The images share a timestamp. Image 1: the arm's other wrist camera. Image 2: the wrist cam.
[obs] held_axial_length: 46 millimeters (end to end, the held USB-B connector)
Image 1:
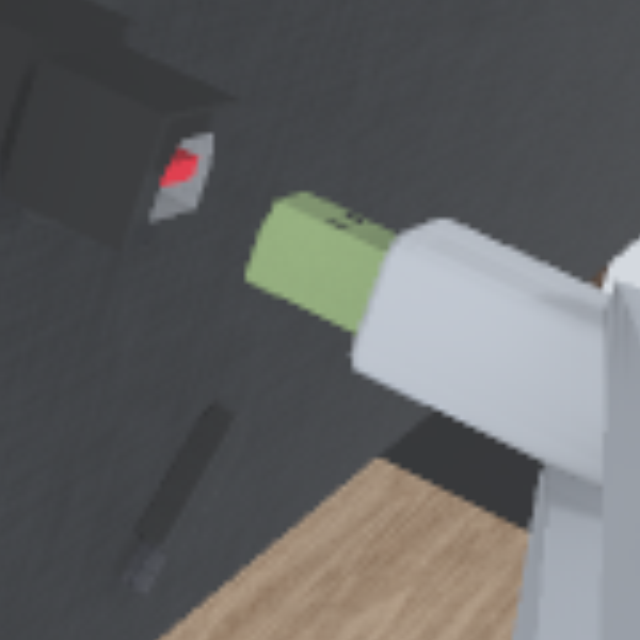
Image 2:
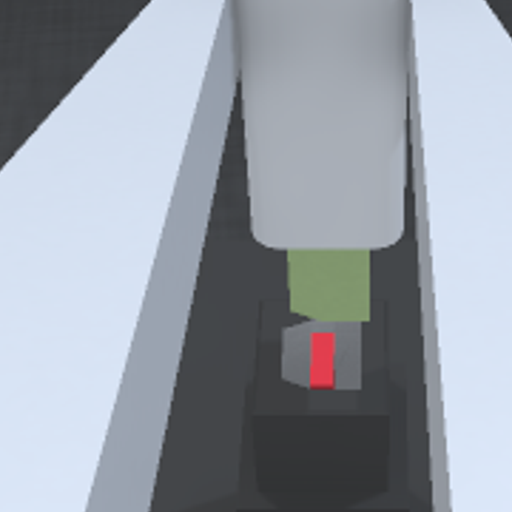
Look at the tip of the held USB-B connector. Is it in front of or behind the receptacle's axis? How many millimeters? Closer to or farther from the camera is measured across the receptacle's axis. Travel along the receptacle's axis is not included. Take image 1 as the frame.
0.2 mm behind

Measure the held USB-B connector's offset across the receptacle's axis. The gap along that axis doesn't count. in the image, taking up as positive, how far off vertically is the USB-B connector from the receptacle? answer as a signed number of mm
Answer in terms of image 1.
-1.0 mm

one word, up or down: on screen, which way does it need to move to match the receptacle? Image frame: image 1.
up
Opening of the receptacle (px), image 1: [185, 176]
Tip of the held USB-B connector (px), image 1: [276, 232]
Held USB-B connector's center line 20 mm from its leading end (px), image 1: [476, 328]
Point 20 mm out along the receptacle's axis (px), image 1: [381, 269]
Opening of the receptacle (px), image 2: [322, 353]
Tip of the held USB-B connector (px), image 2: [331, 288]
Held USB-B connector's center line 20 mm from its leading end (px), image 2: [327, 134]
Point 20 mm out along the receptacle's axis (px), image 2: [317, 212]
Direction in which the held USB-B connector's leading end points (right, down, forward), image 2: [0.00, 0.78, 0.63]
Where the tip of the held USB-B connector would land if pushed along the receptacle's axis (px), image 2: [332, 354]
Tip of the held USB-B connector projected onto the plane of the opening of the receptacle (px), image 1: [181, 187]

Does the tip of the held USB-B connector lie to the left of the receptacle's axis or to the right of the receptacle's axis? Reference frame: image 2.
Right

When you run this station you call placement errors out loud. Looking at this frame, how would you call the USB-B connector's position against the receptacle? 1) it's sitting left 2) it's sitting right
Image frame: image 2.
2
